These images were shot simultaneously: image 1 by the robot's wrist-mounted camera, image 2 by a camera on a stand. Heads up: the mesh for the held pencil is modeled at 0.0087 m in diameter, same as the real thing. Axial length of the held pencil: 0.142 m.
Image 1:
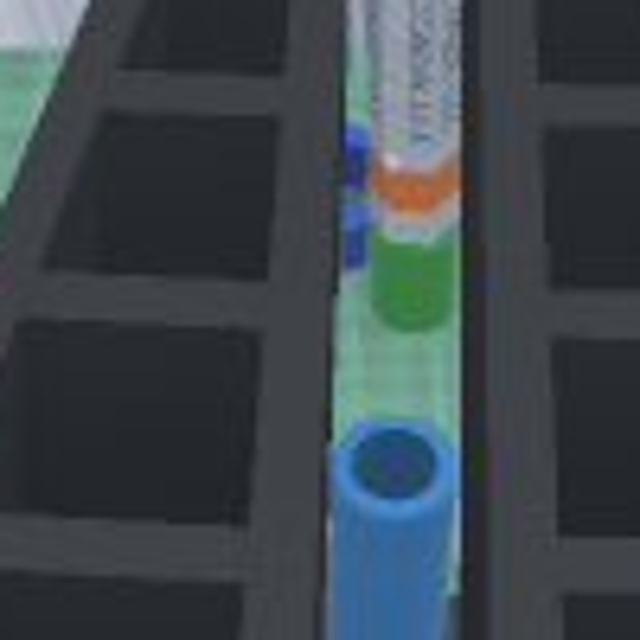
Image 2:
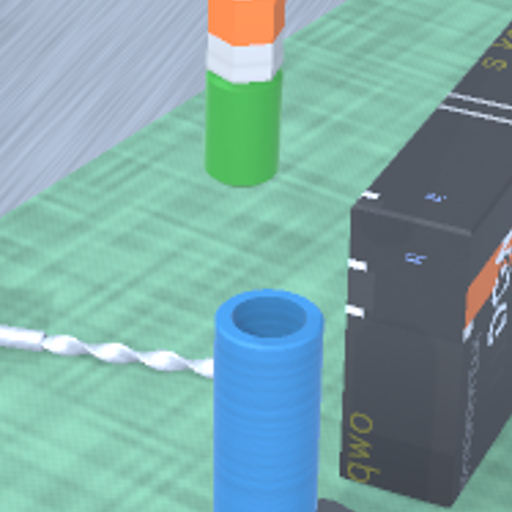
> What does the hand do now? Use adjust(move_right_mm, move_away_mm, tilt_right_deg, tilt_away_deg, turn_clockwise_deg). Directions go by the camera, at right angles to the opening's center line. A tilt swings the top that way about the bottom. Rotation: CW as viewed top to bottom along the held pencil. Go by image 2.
adjust(3.6, 2.8, -1, 2, 0)

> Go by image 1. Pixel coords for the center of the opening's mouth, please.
x=394, y=464

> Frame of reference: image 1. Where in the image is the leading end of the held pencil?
x=413, y=305

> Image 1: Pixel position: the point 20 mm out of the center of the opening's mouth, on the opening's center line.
x=401, y=351

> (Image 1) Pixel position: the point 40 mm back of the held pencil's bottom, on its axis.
x=414, y=23

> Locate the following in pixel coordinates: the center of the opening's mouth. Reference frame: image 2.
x=269, y=316

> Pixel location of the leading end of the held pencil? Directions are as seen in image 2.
x=241, y=173

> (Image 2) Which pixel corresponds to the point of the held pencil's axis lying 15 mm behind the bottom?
x=245, y=59

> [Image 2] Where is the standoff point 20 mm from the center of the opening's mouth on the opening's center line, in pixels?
x=272, y=174

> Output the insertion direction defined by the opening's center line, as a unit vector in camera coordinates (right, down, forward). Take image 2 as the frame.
[-0.01, 0.83, 0.56]

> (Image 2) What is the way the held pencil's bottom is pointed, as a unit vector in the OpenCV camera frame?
[-0.02, 0.81, 0.58]

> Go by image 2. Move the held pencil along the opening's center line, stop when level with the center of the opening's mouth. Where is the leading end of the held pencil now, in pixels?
x=239, y=329

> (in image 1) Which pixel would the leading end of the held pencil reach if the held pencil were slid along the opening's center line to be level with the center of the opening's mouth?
x=405, y=429

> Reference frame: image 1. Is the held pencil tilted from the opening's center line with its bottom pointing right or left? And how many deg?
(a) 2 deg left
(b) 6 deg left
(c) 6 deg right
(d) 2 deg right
d

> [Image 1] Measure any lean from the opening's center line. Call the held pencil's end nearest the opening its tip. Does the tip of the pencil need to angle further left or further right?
Further left

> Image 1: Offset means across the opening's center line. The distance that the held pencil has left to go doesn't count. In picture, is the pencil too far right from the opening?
Yes

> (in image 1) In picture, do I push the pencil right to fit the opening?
No
